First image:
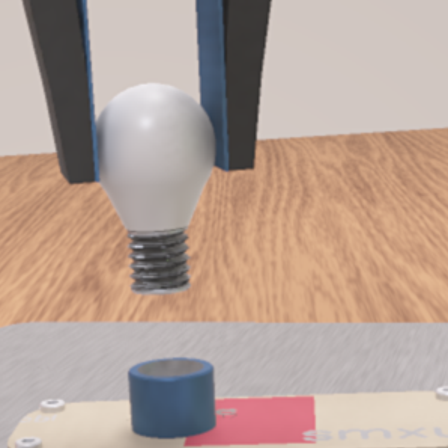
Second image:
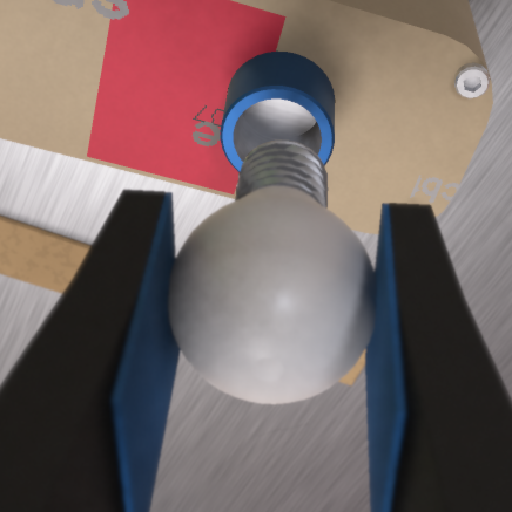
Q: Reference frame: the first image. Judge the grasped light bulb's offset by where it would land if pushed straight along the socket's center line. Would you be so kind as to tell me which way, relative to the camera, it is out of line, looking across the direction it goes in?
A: Toward the camera

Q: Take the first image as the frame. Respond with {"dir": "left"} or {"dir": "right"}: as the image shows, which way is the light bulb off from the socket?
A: {"dir": "left"}

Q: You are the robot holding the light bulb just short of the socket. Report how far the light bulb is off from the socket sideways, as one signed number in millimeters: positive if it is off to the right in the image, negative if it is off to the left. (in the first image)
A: -1.0 mm
